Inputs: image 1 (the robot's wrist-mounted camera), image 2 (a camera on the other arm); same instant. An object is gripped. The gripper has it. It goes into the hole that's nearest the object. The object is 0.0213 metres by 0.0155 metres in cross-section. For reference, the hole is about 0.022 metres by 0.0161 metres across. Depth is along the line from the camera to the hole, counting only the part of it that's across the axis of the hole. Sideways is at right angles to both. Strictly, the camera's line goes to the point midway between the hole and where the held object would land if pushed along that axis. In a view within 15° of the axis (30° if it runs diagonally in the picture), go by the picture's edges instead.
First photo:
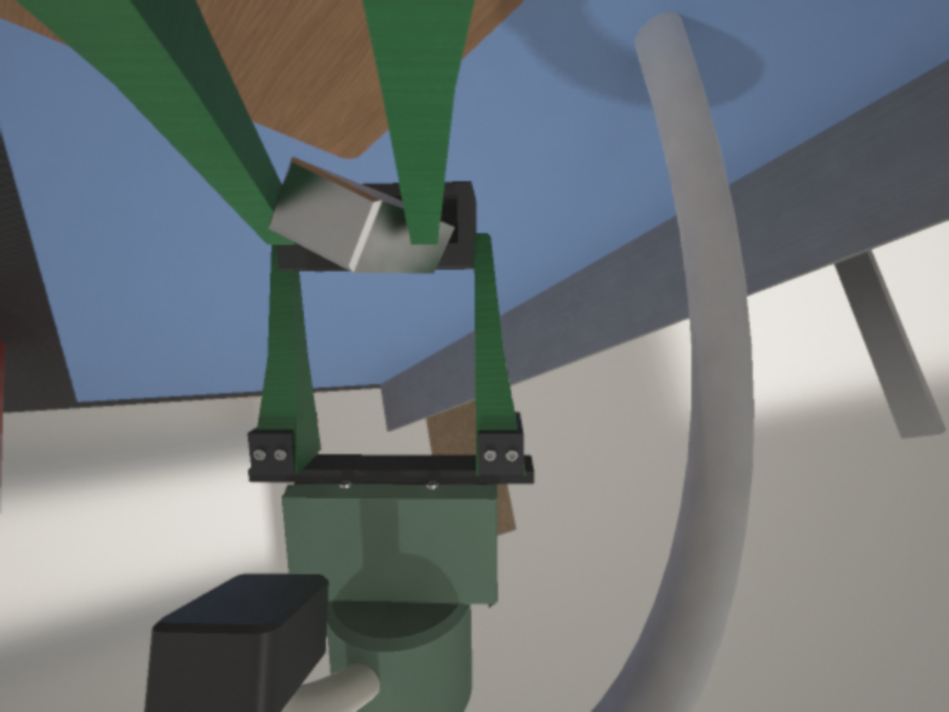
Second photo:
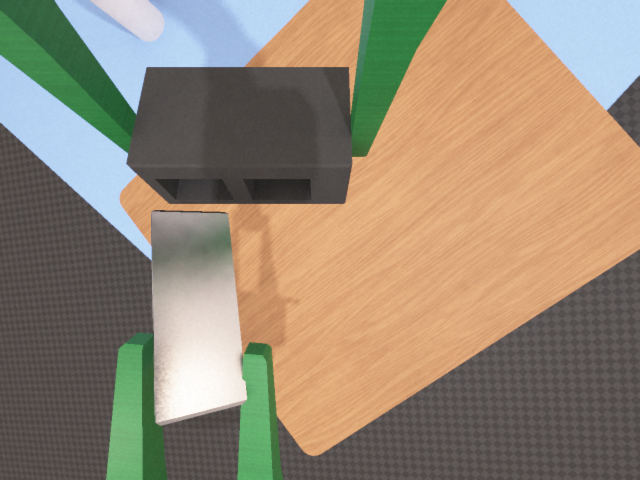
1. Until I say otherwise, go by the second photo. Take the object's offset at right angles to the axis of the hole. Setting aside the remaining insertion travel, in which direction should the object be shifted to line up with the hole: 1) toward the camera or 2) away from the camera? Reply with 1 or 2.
2
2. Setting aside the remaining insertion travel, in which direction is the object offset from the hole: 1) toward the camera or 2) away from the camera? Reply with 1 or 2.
1
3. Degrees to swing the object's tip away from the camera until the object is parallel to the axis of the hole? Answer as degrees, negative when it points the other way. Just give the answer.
-4
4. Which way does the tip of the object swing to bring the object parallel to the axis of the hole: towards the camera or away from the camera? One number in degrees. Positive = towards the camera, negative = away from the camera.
4
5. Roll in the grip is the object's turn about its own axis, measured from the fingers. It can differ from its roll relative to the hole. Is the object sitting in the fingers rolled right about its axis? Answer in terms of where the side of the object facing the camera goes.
yes
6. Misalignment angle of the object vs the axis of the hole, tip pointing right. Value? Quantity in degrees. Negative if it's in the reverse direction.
-9
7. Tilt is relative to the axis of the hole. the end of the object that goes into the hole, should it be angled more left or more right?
right
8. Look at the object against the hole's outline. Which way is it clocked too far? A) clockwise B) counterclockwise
A
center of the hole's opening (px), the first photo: (425, 219)
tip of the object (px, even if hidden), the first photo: (415, 236)
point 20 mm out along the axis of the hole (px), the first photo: (415, 211)
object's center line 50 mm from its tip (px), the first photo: (334, 217)
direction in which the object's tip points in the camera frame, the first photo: [0.23, -0.16, 0.96]
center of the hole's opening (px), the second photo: (197, 190)
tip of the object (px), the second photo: (188, 220)
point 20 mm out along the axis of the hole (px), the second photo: (190, 245)
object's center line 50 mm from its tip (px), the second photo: (199, 389)
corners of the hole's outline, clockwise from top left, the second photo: (154, 179), (222, 179), (234, 200), (176, 200)
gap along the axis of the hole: 14 mm
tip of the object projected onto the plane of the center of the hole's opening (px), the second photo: (194, 181)
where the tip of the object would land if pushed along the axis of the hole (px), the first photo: (422, 239)
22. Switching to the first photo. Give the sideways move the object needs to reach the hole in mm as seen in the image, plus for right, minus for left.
+1 mm
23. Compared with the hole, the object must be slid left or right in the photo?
Right
